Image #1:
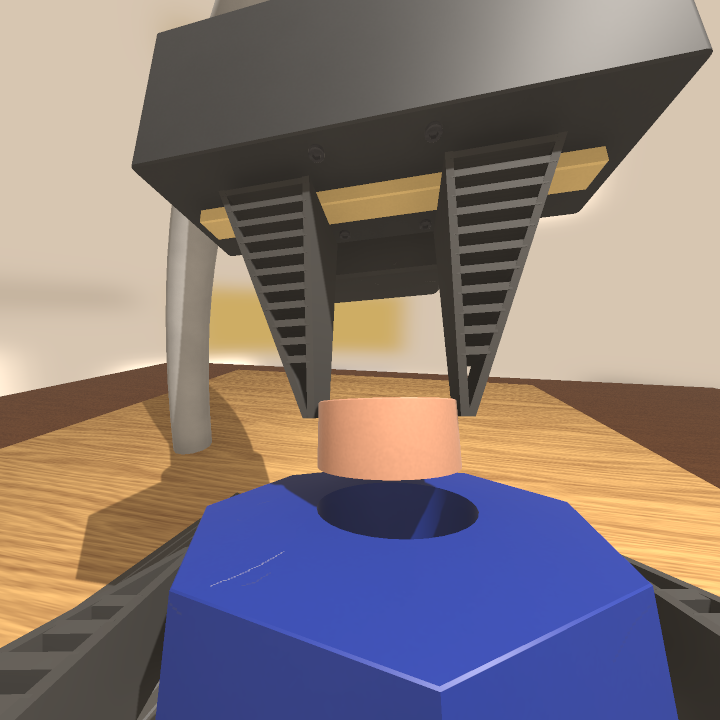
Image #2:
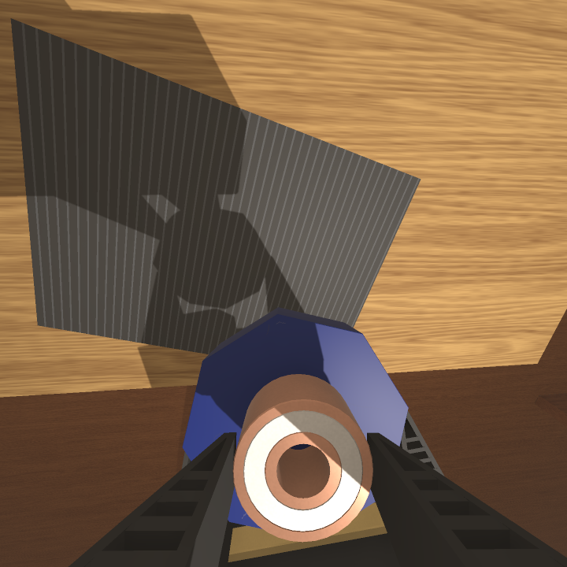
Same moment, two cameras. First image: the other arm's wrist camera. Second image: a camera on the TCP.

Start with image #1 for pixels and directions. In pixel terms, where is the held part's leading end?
(387, 463)

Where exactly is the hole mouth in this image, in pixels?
(394, 502)

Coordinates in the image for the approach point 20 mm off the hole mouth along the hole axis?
(392, 424)

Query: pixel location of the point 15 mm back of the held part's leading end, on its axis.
(386, 410)

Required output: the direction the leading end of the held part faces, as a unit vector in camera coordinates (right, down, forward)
[0.01, 0.98, -0.20]

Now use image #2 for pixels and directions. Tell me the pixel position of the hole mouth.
(301, 425)

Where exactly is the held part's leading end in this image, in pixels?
(298, 428)

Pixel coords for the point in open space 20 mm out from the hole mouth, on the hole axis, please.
(307, 468)

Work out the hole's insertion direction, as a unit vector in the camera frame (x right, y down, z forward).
[-0.01, 0.00, 1.00]

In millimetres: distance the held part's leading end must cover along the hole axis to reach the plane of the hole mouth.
9 mm

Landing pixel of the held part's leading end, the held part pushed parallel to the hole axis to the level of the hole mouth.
(296, 413)

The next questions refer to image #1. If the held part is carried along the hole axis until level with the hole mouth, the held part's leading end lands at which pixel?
(388, 497)

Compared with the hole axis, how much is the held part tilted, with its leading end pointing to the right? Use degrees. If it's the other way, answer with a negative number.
0

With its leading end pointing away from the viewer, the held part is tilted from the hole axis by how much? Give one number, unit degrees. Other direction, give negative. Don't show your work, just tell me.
-1

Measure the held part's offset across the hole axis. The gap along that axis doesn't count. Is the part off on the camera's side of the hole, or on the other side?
the other side
